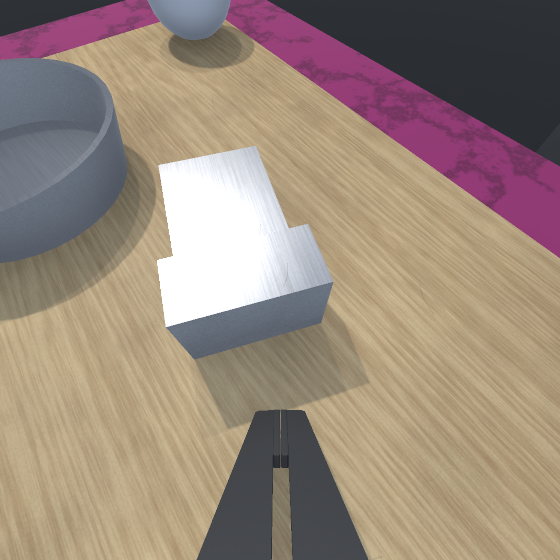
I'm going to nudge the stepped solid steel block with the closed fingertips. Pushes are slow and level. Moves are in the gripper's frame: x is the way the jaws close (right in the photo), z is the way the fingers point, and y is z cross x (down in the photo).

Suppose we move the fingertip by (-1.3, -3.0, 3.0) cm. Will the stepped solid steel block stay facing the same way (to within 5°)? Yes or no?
Yes
